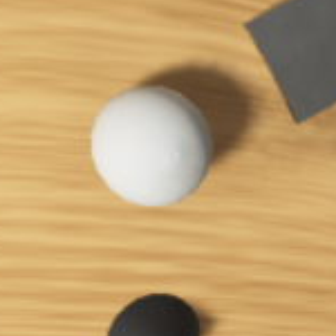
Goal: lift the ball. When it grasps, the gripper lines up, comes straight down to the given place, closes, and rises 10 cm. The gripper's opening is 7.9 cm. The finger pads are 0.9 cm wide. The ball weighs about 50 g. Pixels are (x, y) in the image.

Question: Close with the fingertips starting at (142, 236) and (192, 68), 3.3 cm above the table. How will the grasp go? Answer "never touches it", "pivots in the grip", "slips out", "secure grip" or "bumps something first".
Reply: secure grip
